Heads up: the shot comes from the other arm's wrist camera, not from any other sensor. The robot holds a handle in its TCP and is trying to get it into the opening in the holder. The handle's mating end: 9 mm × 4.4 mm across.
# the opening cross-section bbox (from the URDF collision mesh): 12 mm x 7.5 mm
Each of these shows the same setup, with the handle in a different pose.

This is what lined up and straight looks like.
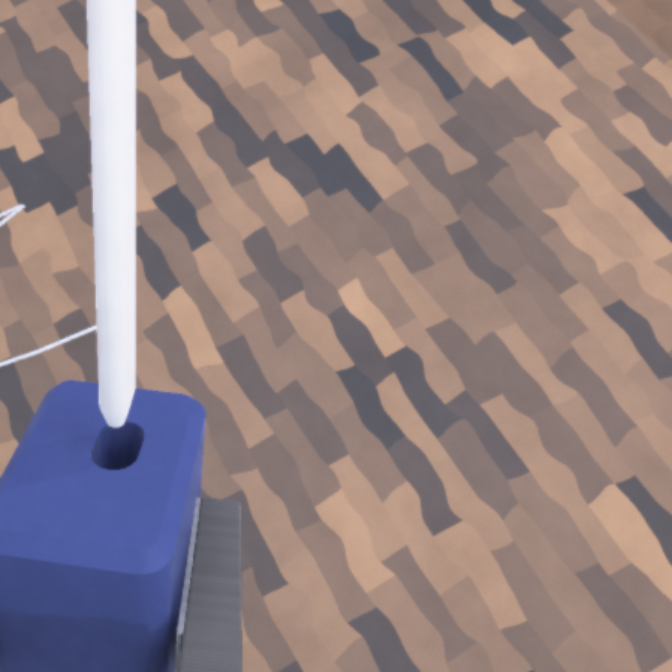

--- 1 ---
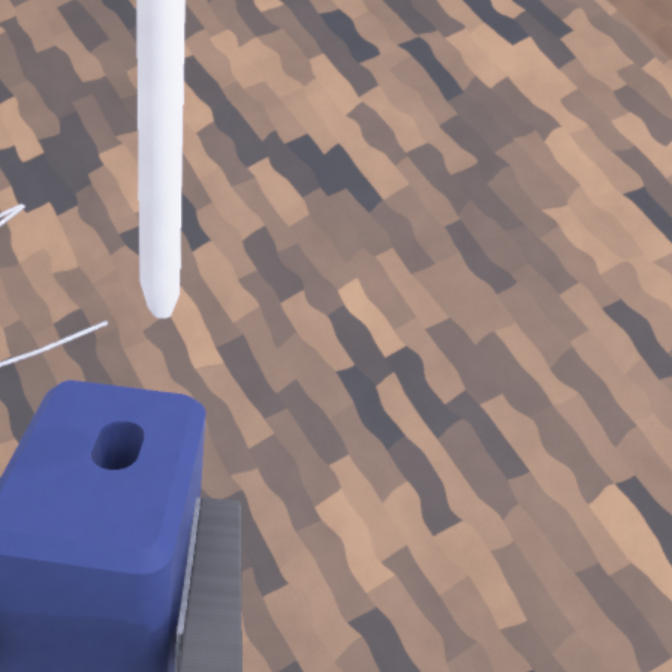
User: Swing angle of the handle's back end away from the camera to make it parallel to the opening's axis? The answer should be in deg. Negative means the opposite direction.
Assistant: -2
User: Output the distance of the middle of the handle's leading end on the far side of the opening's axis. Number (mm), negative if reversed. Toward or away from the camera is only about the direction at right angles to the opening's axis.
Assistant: 5.3
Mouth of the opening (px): (118, 444)
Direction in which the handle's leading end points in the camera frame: [-0.04, 0.87, 0.49]

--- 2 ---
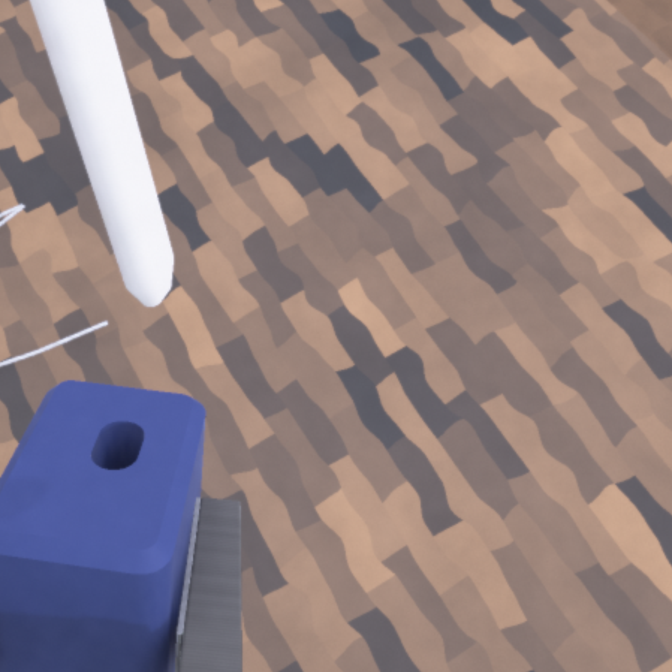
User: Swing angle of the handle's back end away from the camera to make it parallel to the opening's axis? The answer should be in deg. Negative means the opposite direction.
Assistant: 8
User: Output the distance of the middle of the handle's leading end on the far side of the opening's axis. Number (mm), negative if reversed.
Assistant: -4.1
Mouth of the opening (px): (118, 444)
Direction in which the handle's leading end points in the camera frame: [0.18, 0.75, 0.64]

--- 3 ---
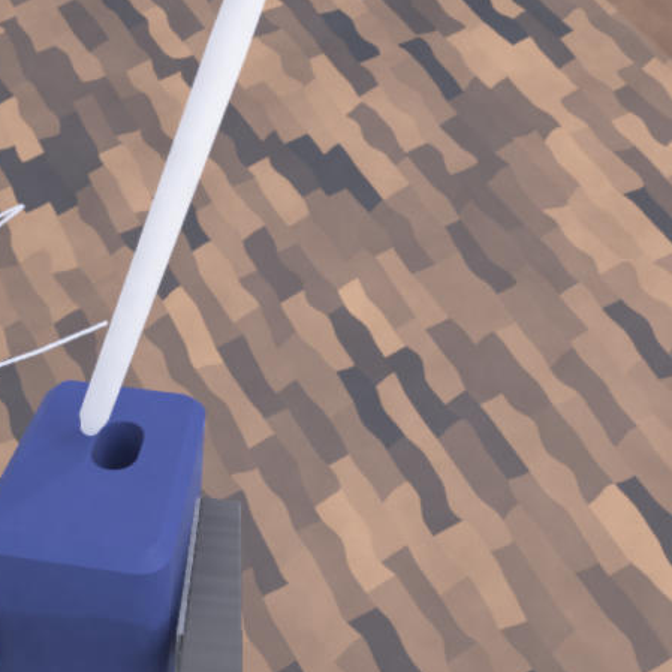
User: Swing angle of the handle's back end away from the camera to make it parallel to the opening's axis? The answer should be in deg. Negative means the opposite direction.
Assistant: 6
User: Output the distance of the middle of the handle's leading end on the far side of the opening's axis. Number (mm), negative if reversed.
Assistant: 1.3
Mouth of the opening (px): (118, 444)
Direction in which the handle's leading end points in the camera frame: [-0.34, 0.77, 0.54]

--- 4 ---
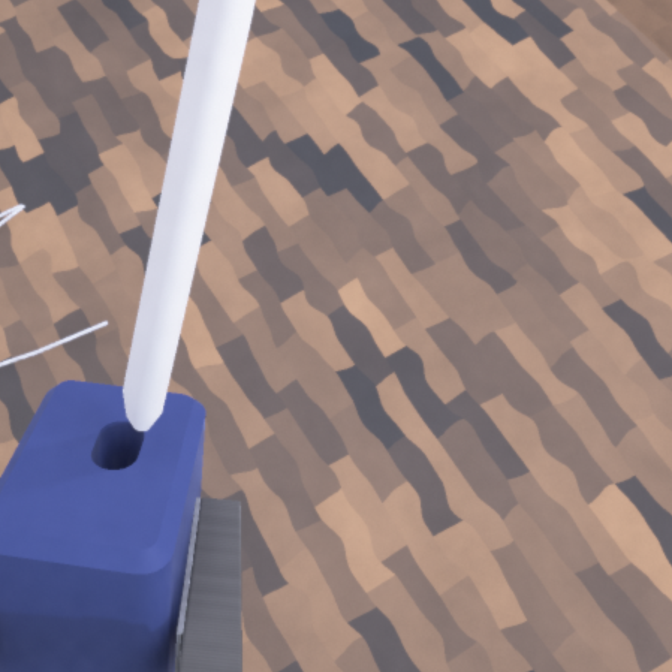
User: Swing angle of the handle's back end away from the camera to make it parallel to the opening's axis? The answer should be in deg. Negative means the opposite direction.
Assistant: -3
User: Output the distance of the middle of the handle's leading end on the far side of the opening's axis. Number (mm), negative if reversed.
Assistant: 0.2
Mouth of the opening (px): (118, 444)
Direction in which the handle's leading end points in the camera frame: [-0.22, 0.87, 0.45]

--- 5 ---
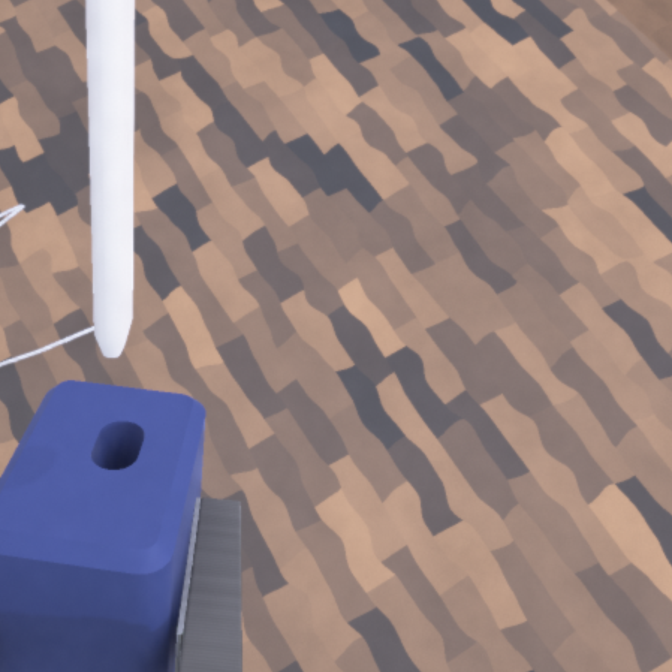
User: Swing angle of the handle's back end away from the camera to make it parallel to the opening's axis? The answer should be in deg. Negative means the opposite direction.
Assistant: 0
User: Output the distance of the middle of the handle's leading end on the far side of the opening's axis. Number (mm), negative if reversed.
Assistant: 0.1
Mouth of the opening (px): (118, 444)
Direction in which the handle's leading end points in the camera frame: [-0.06, 0.85, 0.52]

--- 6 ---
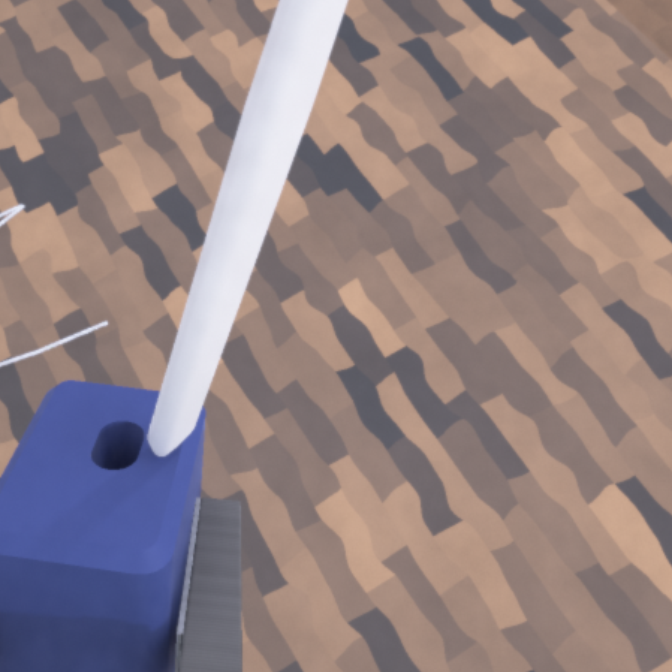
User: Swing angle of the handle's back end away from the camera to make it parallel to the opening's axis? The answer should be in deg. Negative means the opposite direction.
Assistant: 15
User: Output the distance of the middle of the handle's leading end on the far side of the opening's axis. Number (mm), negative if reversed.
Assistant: -1.2
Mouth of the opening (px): (118, 444)
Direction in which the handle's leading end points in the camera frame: [-0.23, 0.68, 0.70]

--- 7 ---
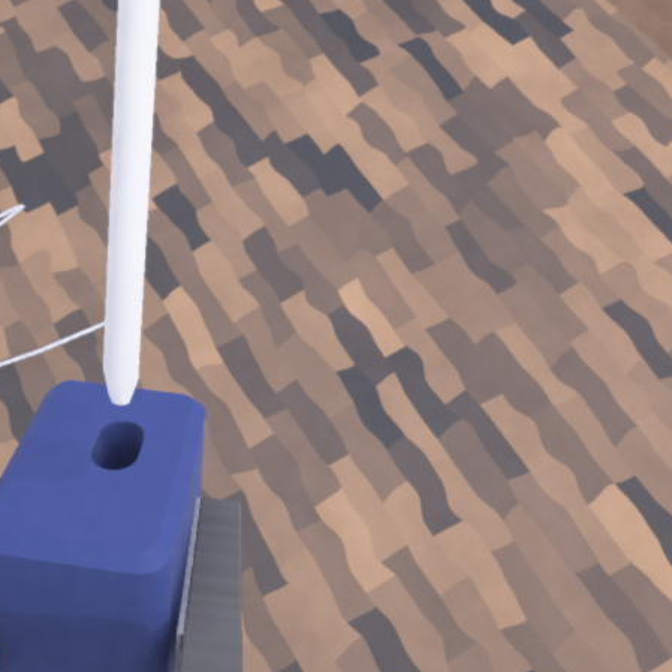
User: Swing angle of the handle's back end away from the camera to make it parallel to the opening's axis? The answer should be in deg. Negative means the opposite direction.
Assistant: -13
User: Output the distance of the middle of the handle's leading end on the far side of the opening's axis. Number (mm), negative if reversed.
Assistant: -1.7
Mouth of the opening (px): (118, 444)
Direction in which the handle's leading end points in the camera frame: [-0.08, 0.95, 0.30]
